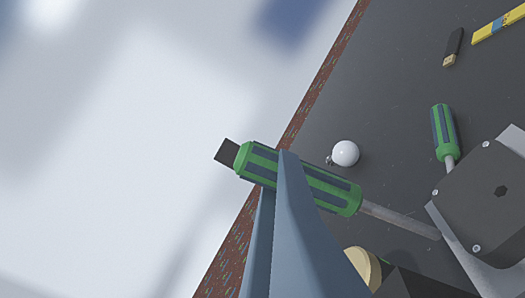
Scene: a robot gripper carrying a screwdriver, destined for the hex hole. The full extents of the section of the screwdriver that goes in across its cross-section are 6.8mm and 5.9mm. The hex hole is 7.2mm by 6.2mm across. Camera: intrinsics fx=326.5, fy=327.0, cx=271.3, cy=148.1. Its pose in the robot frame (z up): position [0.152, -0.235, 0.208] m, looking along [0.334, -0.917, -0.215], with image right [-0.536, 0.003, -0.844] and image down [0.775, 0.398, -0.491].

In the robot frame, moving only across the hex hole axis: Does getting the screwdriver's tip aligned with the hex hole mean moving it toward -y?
no
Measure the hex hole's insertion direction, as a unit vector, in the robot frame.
[0.00, 0.00, -1.00]
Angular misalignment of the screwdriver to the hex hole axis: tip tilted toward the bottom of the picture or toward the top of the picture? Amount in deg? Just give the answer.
up, 8°
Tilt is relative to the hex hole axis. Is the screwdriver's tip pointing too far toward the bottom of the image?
No
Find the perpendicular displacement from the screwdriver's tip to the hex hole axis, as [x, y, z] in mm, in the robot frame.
[-39.6, 5.3, 0.0]
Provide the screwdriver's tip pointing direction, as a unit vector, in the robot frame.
[-0.15, 0.01, -0.99]
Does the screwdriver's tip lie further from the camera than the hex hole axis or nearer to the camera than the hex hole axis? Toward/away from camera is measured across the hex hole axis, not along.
further
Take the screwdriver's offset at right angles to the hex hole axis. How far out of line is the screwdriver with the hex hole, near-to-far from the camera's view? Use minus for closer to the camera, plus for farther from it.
+13.0 mm
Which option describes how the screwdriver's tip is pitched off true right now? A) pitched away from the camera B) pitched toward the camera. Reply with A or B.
B
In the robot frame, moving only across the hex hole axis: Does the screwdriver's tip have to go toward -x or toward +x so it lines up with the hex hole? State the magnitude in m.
-x, 0.0396 m
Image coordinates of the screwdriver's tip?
(438, 235)
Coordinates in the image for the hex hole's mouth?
(500, 190)
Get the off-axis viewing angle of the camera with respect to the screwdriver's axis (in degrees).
51°
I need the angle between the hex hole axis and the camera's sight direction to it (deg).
45°
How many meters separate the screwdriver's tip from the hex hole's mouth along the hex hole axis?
0.0019 m
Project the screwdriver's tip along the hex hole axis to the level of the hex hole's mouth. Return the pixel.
(440, 236)
